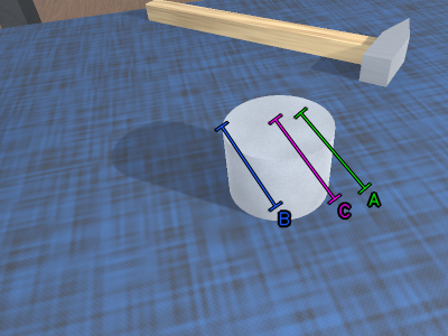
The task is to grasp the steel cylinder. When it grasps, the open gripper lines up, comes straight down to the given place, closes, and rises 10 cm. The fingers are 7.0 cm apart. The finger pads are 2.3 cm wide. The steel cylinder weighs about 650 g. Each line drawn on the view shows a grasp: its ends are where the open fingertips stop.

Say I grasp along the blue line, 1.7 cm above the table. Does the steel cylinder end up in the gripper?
Yes.
